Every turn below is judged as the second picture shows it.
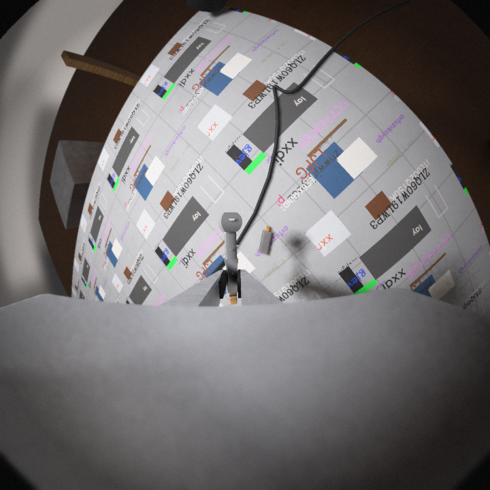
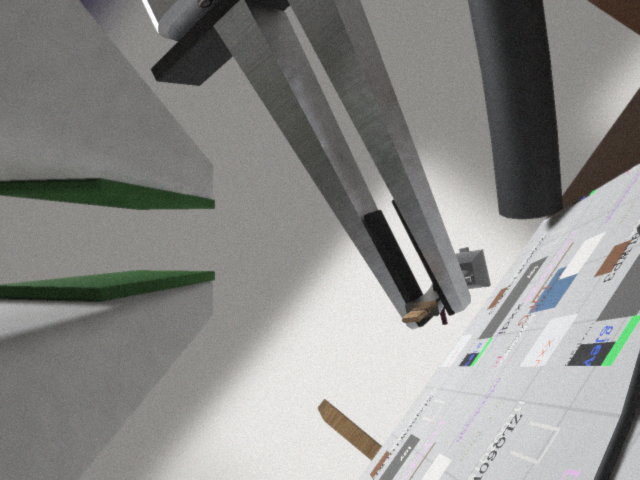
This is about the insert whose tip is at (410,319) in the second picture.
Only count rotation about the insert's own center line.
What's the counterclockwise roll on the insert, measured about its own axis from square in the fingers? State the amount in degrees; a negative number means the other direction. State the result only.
-15
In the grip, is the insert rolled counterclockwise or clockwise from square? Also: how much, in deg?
Clockwise, 15°
